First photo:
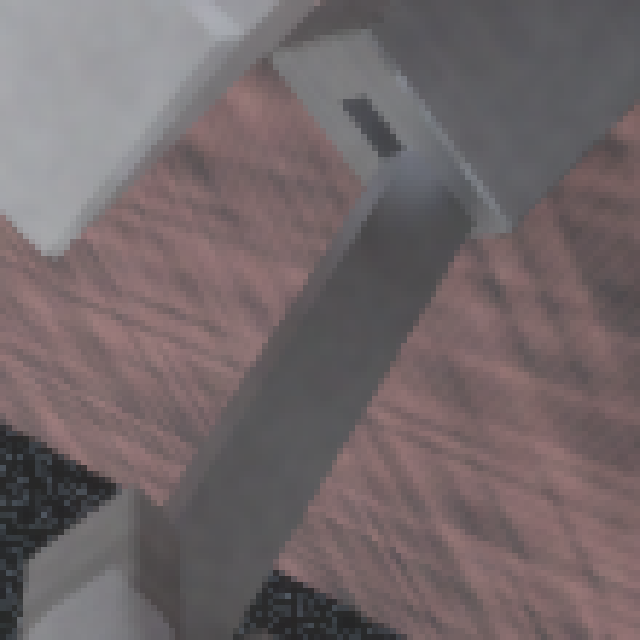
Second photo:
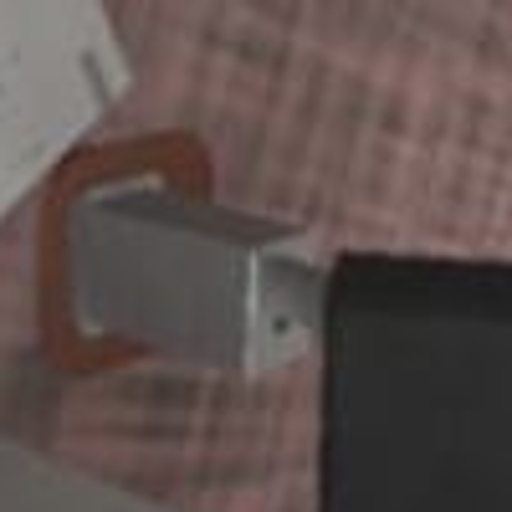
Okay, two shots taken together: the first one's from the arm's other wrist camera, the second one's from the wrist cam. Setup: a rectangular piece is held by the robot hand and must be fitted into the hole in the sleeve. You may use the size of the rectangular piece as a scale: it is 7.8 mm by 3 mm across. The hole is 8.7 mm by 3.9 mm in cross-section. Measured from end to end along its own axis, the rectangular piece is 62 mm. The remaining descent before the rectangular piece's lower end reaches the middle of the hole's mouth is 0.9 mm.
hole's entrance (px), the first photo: [385, 143]
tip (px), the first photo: [429, 191]
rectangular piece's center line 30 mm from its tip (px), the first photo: [253, 479]
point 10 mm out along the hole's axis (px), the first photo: [296, 232]
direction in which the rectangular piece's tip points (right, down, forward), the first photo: [0.51, -0.73, 0.46]
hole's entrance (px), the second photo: [282, 305]
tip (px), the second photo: [277, 283]
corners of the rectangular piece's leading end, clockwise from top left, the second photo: [267, 257], [286, 254], [286, 308], [268, 311]
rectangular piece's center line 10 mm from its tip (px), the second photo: [317, 301]
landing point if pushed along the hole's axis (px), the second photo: [272, 281]
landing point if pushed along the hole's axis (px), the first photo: [437, 183]
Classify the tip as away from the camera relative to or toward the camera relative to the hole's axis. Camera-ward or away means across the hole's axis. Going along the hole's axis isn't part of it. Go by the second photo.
toward
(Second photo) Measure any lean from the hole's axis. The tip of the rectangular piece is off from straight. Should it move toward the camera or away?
toward
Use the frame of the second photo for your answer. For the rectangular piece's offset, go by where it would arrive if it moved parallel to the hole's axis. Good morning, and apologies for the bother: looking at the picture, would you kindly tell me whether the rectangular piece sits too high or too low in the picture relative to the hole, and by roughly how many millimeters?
Too high, by 3 mm
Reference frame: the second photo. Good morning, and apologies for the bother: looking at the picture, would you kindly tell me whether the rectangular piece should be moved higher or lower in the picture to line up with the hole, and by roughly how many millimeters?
Lower, by 3 mm
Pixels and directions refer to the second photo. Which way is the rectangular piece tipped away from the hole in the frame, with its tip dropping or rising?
rising
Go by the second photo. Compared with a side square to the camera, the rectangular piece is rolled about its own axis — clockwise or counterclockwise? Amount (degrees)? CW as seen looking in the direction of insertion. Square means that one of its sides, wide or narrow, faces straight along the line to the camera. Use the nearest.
Hard to tell from this view: somewhere between 25 deg counterclockwise and 64 deg counterclockwise. I'd look again from closer, or from another side.
